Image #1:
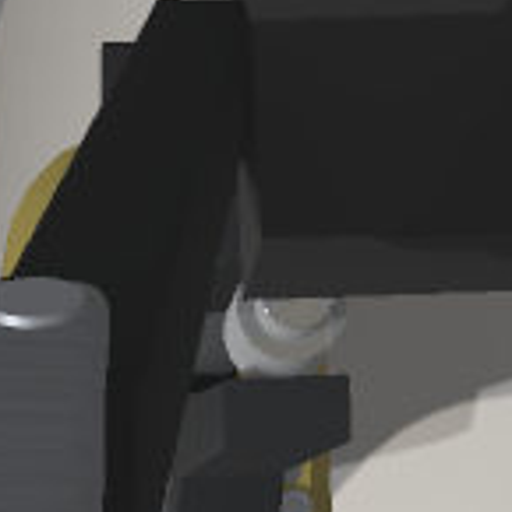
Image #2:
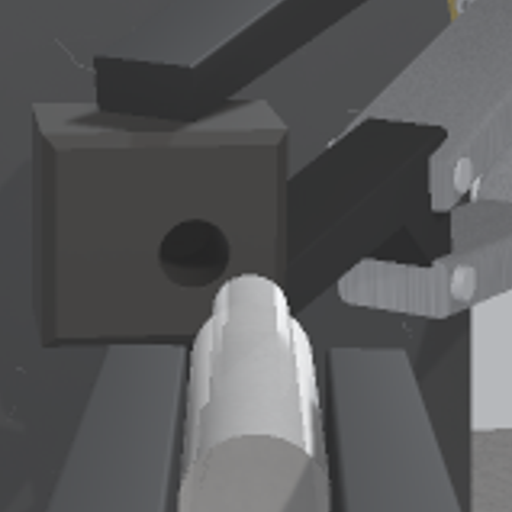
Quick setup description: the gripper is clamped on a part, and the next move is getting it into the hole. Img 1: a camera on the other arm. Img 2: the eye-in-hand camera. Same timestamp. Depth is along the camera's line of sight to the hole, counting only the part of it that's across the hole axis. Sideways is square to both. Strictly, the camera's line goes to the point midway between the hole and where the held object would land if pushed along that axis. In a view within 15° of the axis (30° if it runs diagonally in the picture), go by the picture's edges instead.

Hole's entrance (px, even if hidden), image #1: x=409, y=166
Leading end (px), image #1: x=298, y=290
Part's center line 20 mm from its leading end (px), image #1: x=287, y=312
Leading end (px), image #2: x=250, y=309
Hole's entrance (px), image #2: x=194, y=254
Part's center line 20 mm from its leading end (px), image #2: x=252, y=399
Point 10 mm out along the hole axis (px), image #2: x=208, y=282
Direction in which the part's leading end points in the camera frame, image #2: [0.00, -0.22, 0.97]
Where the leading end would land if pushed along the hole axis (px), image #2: x=196, y=210
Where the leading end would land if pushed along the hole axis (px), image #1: x=345, y=170
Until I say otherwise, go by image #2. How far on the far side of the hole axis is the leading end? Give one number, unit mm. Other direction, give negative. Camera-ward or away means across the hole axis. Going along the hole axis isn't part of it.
-4.0
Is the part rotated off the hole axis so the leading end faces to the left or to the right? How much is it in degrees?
9° right
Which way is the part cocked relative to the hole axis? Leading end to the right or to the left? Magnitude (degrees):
9° right
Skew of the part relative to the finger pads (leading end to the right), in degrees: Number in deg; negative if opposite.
-1
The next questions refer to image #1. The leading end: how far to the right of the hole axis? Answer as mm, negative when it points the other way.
-4.1
